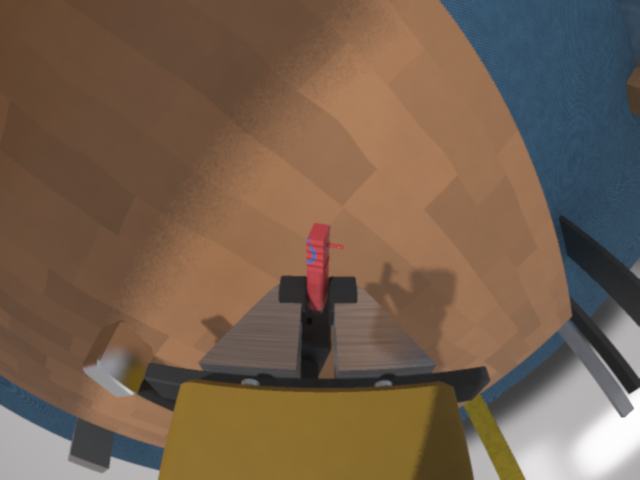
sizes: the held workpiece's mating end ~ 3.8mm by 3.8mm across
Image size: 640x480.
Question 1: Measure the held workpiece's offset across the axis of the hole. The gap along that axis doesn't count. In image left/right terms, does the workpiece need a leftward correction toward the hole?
Yes

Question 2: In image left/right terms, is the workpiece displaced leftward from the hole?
No

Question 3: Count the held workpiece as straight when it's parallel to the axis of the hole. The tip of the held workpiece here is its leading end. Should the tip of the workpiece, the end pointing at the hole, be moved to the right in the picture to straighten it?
No

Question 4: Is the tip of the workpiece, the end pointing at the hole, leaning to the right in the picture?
Yes

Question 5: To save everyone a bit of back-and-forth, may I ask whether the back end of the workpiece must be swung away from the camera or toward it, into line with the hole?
Away

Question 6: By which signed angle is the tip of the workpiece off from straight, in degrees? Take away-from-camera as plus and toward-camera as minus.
+3°
